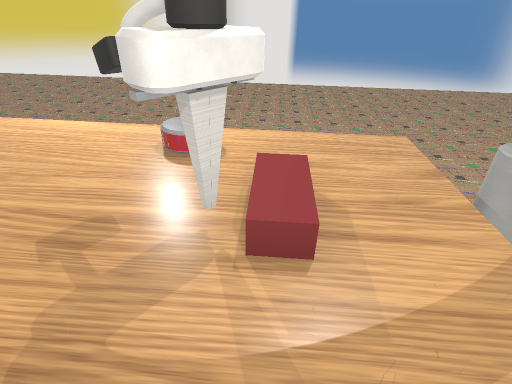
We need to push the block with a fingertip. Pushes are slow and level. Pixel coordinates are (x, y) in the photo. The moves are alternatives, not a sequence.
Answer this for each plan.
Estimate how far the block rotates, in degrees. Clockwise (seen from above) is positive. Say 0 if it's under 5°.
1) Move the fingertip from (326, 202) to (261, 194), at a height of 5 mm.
-42
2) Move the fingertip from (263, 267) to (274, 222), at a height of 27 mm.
0
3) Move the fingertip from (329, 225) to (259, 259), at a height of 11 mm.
26
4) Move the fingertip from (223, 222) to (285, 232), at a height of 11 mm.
-29
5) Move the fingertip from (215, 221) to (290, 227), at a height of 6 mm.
-33
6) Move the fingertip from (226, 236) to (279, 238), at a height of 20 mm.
-21
